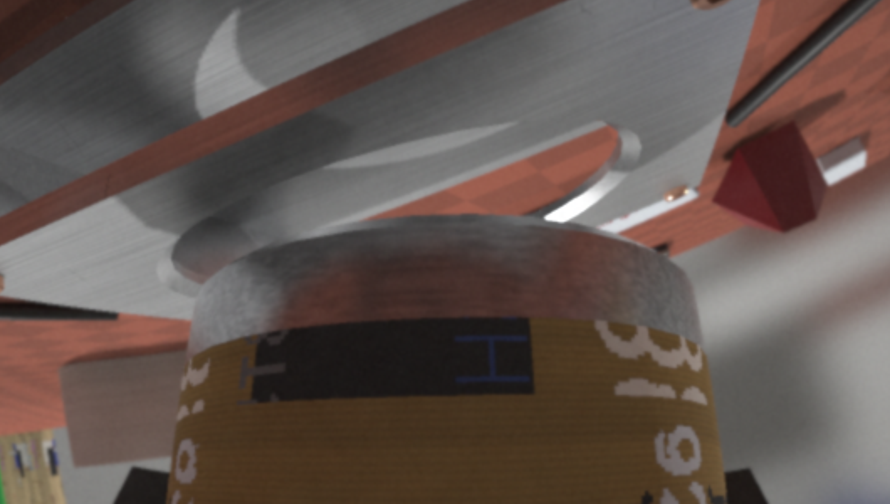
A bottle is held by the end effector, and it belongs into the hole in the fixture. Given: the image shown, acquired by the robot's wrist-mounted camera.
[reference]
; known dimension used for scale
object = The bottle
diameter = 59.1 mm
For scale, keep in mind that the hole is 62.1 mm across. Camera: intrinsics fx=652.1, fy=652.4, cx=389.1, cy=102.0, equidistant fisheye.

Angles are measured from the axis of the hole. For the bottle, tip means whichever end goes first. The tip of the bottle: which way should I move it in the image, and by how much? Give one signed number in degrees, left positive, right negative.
14°

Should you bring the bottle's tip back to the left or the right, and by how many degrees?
The left, 14°

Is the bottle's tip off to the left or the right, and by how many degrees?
The right, 14°

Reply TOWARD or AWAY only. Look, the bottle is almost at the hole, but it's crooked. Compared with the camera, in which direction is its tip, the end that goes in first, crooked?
AWAY

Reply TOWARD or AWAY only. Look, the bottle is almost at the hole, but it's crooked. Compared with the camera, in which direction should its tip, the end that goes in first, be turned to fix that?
TOWARD

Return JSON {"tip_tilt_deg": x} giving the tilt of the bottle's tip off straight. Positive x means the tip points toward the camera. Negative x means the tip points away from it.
{"tip_tilt_deg": -14}

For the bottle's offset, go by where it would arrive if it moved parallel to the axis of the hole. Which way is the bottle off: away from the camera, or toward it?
toward

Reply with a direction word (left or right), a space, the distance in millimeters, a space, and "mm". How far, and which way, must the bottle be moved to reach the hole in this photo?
left 1.7 mm

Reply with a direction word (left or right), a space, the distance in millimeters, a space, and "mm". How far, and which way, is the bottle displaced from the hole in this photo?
right 1.7 mm

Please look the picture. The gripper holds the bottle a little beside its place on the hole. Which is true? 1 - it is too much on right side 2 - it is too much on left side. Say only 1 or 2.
1
